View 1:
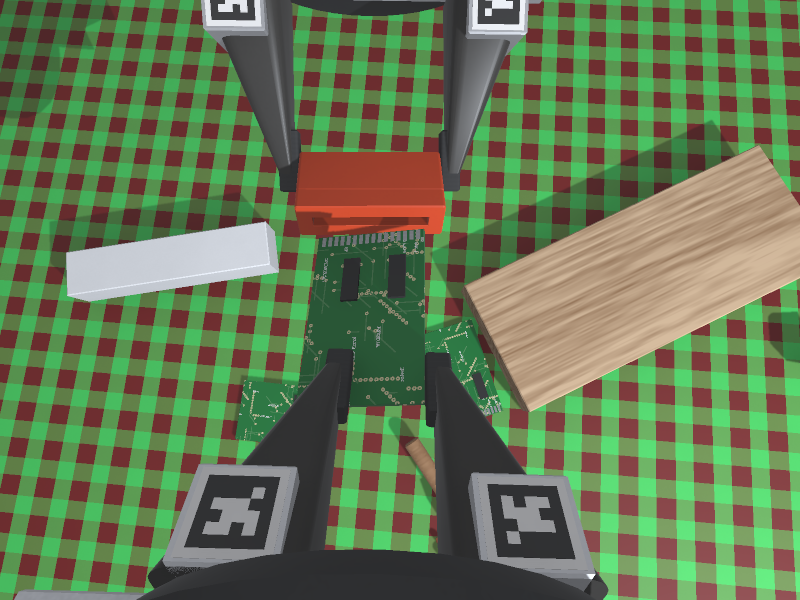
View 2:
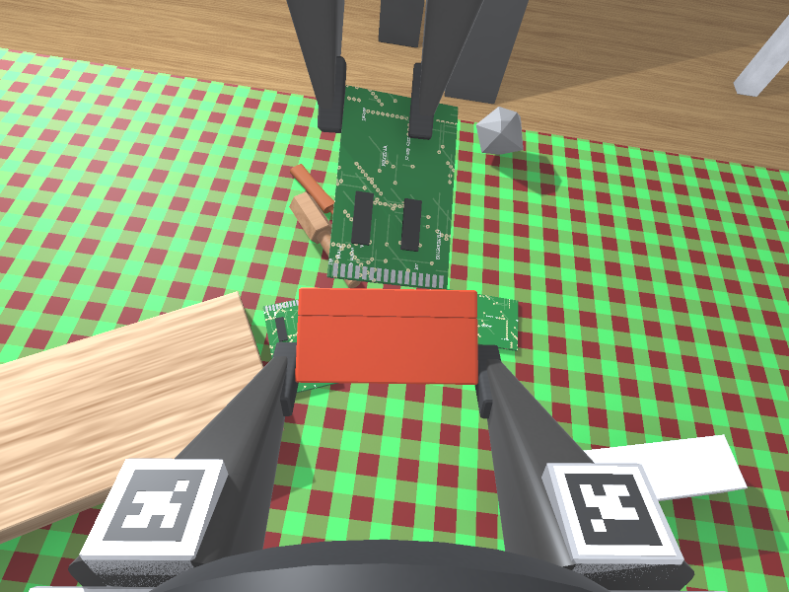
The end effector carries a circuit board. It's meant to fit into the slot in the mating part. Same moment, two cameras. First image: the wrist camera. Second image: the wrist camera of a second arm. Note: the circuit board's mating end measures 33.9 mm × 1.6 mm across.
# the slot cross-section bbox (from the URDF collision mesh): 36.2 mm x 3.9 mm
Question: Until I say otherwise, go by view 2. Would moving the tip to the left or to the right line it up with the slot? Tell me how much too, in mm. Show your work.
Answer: Tip at [388, 284], slot at [388, 292]
Gap along the axis ≈ 2.9 mm
Pushed straight in, it lands at [388, 294]
Its miss has a component of 0.2 px to the left
Scale that way ≈ 3.65 px/mm
Offset = 0.2 / 3.65 = 0.1 mm
Final answer: 0.1 mm right

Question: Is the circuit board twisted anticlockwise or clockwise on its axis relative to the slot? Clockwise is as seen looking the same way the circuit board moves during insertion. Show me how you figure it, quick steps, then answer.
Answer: Across its tip, its midline runs from [327, 277] to [446, 290]
Matched to the slot, that would run from [327, 279] to [449, 288]
So it's rolled about 12° anticlockwise
Final answer: Anticlockwise

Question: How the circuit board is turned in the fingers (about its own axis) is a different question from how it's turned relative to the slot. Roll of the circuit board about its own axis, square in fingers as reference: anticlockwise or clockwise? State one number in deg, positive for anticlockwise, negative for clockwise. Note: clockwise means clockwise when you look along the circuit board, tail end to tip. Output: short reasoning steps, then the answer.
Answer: Across its tip, its midline runs from [327, 277] to [446, 290]
Square in the fingers, that would run from [327, 279] to [449, 288]
So it's rolled about 12° anticlockwise
Final answer: 12

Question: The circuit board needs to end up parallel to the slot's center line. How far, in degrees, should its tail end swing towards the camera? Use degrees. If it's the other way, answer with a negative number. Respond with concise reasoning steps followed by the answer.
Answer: Tip at [388, 284]
50 mm back along its center line: [401, 116]
If it were straight, that would be at [390, 115]
The difference has a component of 0.2 px nearer to the camera
At about 1.77 px/mm, that's 0.2 / 1.77 = 0.1 mm
Its tail end leans asin(0.1 / 50) = 0° that way
Final answer: 0

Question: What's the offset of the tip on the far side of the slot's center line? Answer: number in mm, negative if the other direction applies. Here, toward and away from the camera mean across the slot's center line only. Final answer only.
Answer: 2.9

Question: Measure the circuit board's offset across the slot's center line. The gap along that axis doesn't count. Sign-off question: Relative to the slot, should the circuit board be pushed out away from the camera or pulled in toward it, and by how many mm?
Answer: In toward the camera, 2.9 mm

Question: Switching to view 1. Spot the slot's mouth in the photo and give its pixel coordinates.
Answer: [371, 221]

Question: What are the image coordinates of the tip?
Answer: [371, 234]

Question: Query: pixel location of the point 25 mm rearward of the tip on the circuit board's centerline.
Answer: [366, 302]

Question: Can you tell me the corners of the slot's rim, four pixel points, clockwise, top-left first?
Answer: [312, 217], [428, 217], [427, 225], [313, 225]

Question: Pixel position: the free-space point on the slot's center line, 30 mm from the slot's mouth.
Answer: [371, 303]

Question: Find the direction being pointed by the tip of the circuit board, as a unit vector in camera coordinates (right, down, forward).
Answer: [0.03, -0.86, 0.52]

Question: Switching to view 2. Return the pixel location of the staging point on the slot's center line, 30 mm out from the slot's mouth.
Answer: [389, 186]

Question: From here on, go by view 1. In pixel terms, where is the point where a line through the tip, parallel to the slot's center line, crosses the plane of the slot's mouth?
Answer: [371, 227]
